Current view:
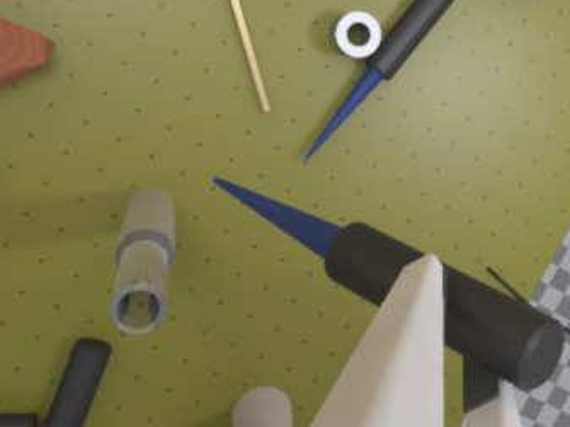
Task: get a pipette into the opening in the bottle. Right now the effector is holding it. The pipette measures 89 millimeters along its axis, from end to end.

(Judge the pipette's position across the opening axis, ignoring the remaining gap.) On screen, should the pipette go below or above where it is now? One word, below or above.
below
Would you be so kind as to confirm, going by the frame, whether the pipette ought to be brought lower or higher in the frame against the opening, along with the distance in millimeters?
Lower, 27.9 mm
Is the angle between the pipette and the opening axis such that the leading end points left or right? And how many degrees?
30° left
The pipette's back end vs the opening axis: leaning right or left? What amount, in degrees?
30° right
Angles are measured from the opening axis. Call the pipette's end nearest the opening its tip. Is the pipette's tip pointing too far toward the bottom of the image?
No
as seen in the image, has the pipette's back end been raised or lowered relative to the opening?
it's been lowered.
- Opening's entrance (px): [138, 309]
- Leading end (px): [215, 180]
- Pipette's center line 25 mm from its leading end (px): [287, 218]
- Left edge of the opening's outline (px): [116, 312]
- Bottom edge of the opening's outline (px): [139, 328]
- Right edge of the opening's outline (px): [159, 307]
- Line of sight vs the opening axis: 17°
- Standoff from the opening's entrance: 2.3 mm
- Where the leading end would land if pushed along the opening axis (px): [215, 178]
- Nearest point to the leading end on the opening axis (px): [138, 312]
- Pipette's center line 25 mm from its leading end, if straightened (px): [222, 199]
